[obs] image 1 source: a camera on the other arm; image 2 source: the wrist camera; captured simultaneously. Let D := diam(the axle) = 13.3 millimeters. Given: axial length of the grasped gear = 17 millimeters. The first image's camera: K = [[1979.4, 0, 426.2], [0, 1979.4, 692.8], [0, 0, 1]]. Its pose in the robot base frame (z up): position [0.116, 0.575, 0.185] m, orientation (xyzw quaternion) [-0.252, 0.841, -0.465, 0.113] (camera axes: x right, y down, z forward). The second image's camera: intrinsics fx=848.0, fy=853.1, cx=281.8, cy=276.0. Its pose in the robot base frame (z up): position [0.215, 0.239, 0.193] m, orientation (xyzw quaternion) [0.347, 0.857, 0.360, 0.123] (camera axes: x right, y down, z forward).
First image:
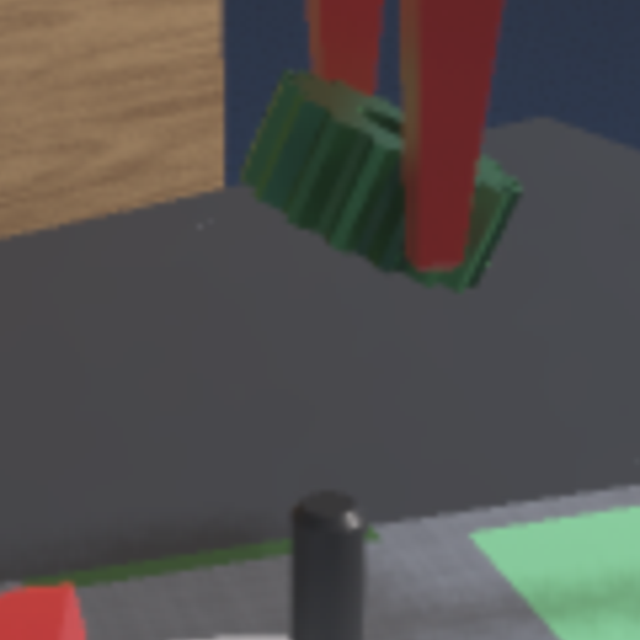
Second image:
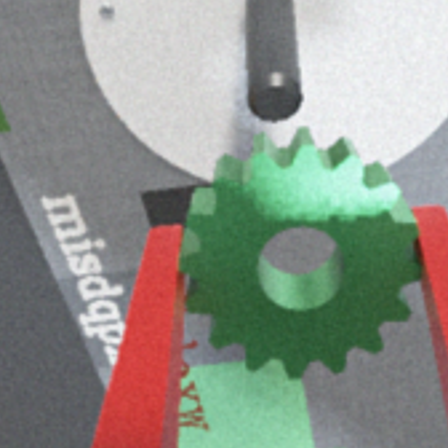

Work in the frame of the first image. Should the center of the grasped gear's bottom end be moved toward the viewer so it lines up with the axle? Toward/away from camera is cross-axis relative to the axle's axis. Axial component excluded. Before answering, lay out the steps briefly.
The first image: leading end at (359, 228), axle at (329, 503)
The second image: leading end at (297, 237), axle at (275, 103)
Let g be the gap along the axis, d the offset away from the first image's camera, and s the offset to the right in the first image
s ≈ 4.0 mm
In the first image it looks 43.4 mm out along the axis: 0.89 g + 0.46 d = 43.4
In the second image it looks 2.6 mm across the axis (right is positive): -0.96 d + 0.28 s = 2.6
Solving: g = 49.6 mm, d = -1.5 mm
So: No
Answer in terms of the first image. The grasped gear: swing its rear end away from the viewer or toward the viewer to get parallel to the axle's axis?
Toward
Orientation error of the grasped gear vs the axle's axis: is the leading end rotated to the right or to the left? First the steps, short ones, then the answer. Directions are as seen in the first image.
Leading end at (359, 228)
10 mm back along its center line: (385, 170)
If it were straight, that would be at (361, 166)
The difference has a component of 25.2 px to the right
At about 6.42 px/mm, that's 25.2 / 6.42 = 3.9 mm
Its rear end leans asin(3.9 / 10) = 23° that way, so its leading end points to the left
So: Left
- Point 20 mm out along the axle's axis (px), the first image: (331, 397)
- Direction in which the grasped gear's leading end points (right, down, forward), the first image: [-0.43, 0.81, 0.39]
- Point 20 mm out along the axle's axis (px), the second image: (278, 156)
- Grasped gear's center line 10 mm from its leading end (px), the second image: (299, 255)
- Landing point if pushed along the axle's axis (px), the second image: (285, 90)
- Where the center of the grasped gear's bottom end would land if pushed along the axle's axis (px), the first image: (351, 508)
